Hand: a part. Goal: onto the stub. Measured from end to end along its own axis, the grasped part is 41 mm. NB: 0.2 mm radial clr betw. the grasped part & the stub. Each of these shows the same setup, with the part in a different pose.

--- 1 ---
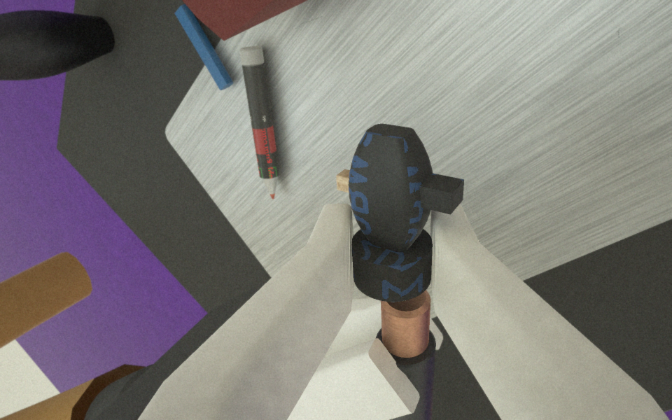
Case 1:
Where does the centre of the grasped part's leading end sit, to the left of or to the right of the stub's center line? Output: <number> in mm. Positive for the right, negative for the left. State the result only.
-3.5
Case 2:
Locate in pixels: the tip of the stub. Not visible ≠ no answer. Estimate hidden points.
(405, 295)

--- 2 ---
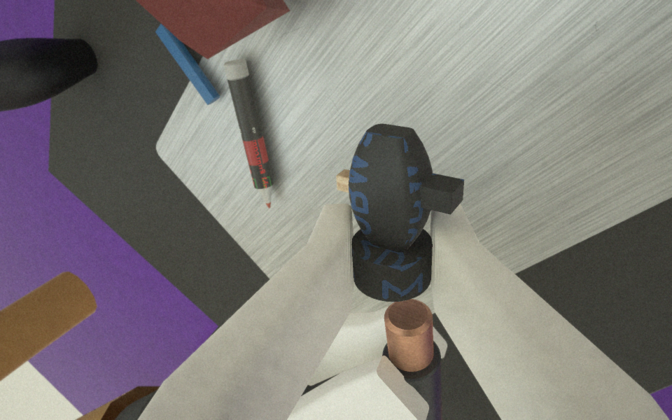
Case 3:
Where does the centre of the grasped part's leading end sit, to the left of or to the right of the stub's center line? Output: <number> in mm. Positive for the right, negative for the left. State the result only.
-3.3
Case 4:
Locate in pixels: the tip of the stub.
(407, 313)

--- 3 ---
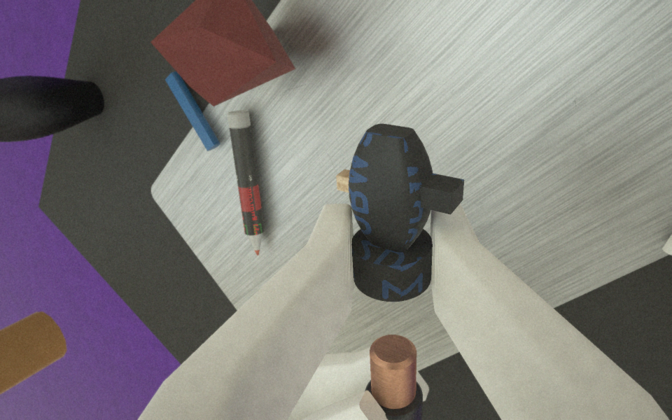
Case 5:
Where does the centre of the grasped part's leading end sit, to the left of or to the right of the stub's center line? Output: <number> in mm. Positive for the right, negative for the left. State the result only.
0.0
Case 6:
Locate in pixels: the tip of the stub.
(392, 348)

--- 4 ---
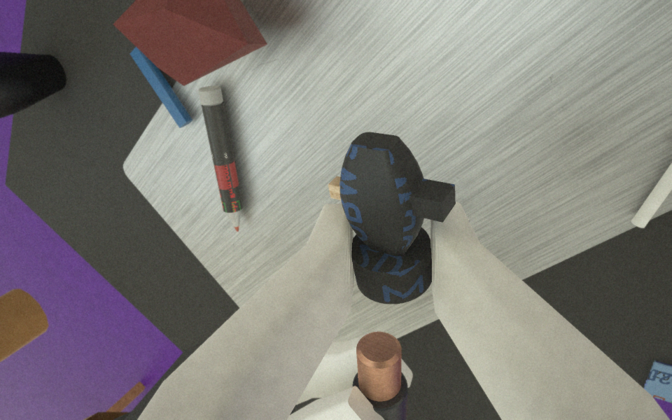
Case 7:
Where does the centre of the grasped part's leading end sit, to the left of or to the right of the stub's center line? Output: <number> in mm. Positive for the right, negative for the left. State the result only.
4.7
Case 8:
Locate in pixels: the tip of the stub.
(378, 346)
